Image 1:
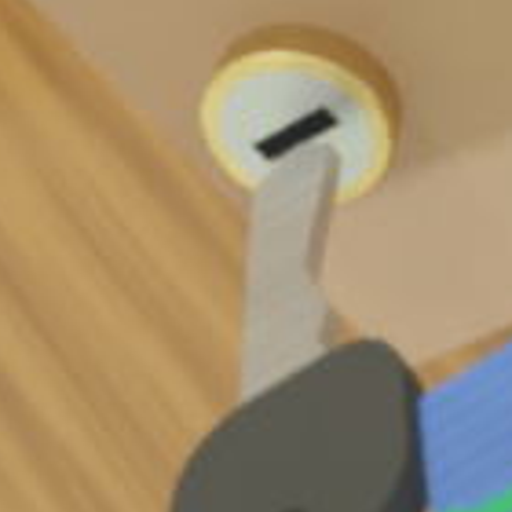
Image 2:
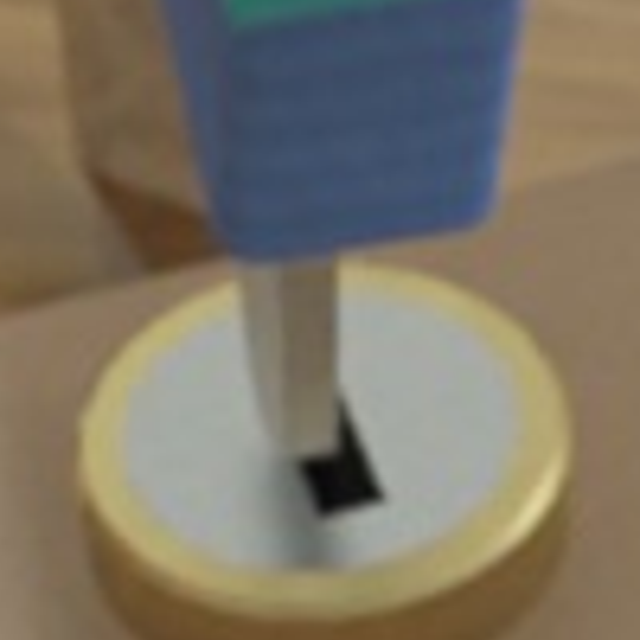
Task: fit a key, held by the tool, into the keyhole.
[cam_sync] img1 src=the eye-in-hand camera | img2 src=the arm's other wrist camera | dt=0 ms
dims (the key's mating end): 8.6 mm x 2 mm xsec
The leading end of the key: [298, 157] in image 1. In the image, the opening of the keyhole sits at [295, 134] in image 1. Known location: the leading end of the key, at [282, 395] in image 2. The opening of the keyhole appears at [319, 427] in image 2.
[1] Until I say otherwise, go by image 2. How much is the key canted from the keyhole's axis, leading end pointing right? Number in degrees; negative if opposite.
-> -5
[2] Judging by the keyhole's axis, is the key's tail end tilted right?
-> yes
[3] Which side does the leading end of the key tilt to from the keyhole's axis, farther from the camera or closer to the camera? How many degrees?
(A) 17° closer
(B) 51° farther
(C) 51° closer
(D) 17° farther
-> D
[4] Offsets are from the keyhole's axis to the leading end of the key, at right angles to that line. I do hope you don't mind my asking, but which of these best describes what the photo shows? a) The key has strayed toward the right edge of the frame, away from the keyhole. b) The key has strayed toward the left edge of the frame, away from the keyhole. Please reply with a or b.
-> b
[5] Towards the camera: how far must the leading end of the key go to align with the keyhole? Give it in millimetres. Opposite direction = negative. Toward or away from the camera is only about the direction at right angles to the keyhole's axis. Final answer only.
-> 0
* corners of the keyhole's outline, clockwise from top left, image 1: [250, 144], [323, 104], [342, 123], [268, 163]
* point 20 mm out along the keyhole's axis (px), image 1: [240, 297]
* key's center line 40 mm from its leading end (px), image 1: [296, 462]
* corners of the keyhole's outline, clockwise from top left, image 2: [252, 355], [319, 337], [389, 503], [319, 521]
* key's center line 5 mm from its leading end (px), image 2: [286, 325]
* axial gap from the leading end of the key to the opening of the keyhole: 2 mm
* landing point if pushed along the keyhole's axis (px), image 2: [287, 433]
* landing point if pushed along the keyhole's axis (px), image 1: [302, 143]
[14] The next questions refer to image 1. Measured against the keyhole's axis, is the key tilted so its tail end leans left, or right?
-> right
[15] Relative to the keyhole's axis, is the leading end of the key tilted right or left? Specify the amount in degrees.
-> left, 9°
